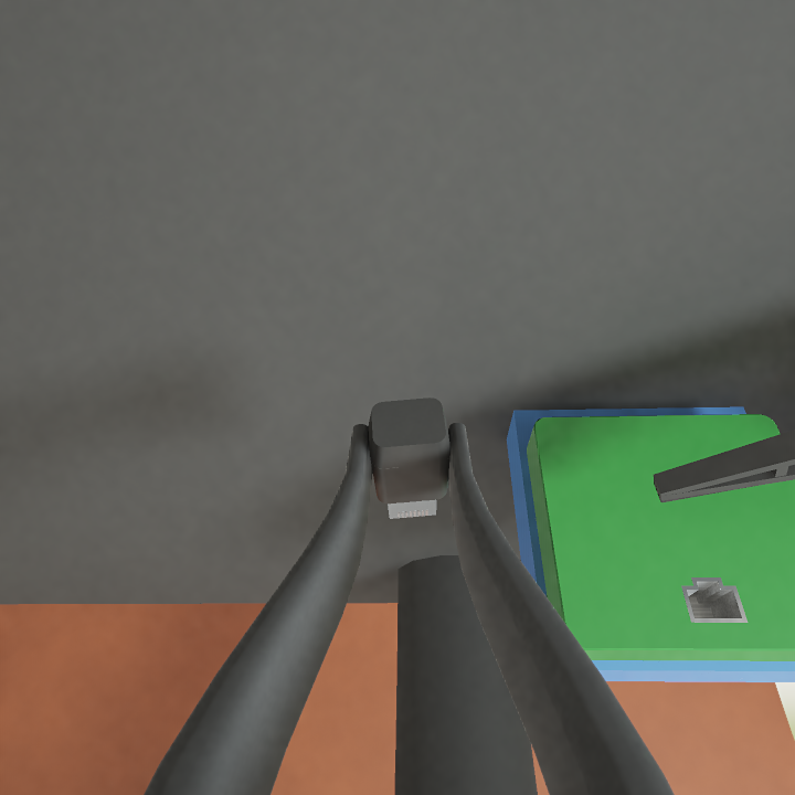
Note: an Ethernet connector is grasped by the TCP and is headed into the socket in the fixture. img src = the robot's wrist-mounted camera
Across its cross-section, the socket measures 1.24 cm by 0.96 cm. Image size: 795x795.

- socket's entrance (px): x=713, y=603
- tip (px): x=411, y=504
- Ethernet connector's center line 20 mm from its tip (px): x=410, y=469
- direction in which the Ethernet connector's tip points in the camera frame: [0.05, 0.56, 0.83]
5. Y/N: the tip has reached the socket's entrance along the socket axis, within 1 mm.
no
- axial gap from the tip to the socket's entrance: 28.1 mm
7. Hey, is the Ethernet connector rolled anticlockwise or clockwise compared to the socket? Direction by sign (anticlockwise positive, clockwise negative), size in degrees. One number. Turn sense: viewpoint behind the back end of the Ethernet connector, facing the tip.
4.9
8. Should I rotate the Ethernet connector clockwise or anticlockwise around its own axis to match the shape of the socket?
clockwise
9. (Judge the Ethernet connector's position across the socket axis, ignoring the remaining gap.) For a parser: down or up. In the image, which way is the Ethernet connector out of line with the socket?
up
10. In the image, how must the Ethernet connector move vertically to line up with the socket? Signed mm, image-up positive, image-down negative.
-18.1 mm
